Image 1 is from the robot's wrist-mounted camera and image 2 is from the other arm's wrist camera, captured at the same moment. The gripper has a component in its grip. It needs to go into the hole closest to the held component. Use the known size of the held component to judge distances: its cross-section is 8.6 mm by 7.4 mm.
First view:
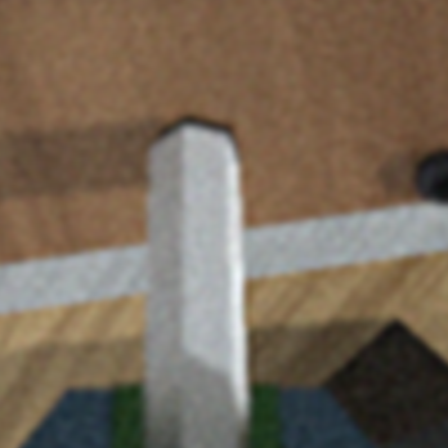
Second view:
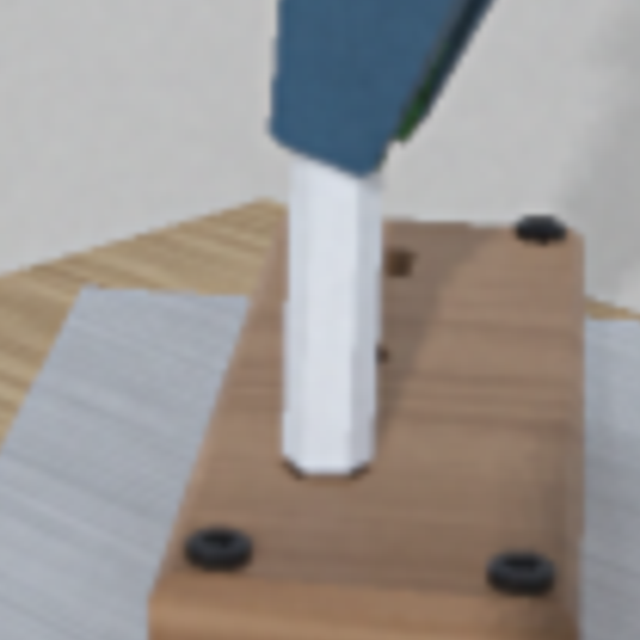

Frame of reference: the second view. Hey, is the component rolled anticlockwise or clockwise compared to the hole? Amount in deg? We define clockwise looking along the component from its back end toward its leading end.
1° anticlockwise
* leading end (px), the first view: (194, 157)
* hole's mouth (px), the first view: (194, 150)
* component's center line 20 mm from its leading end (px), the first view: (195, 321)
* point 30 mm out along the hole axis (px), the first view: (197, 403)
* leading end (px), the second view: (327, 455)
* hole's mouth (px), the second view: (325, 466)
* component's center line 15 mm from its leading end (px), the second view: (332, 309)
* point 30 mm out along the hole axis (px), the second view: (339, 169)
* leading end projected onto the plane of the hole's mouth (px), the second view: (327, 466)
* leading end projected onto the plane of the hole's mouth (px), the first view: (193, 149)
